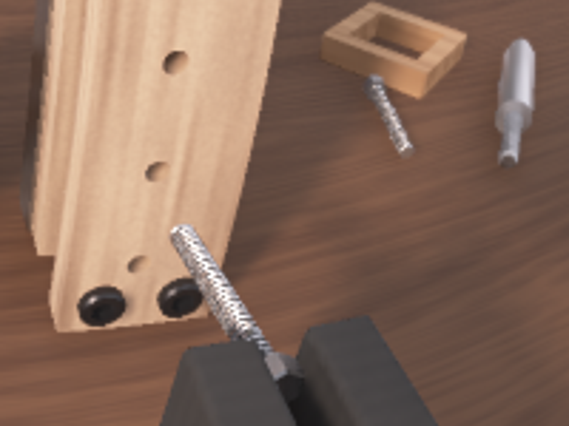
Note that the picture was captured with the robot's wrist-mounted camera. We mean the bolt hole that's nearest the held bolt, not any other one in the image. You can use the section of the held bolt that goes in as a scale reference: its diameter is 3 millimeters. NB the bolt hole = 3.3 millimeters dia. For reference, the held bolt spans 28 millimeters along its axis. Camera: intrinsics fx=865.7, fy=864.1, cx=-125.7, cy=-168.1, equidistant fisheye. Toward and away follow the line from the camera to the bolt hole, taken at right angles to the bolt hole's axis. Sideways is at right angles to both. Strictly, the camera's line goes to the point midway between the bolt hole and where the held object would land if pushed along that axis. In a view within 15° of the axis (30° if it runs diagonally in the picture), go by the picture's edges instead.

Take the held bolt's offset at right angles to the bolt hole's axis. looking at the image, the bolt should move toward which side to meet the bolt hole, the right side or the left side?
the right side
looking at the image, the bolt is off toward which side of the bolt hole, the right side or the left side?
the left side
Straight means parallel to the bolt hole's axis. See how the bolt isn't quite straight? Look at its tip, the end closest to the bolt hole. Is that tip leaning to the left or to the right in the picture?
Left
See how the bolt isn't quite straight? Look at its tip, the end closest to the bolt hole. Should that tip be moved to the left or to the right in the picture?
Right
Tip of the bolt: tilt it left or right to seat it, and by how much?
Right by 4°
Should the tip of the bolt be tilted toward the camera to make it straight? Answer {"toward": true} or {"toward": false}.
{"toward": true}
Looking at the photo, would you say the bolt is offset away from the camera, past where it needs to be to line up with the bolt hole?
No
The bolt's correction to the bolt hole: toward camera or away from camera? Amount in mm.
Away from camera, 1.6 mm.
